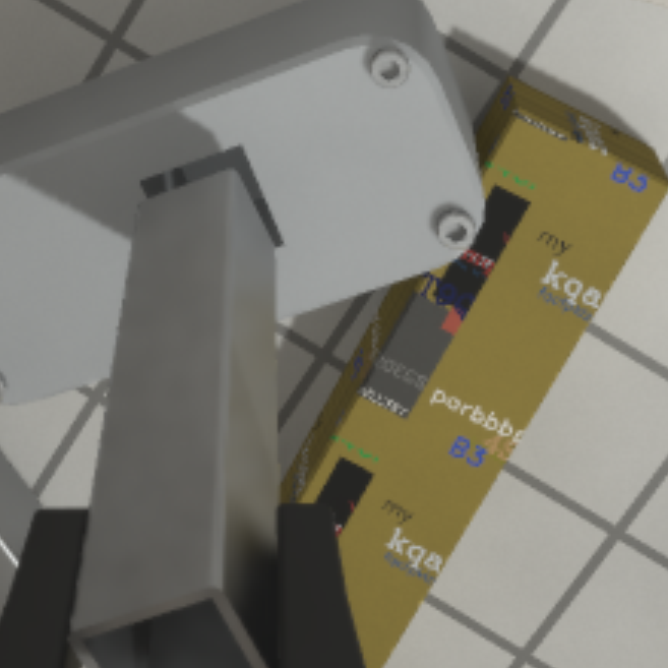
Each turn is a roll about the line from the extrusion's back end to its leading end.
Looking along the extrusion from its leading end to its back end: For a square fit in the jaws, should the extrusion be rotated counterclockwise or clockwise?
Counterclockwise
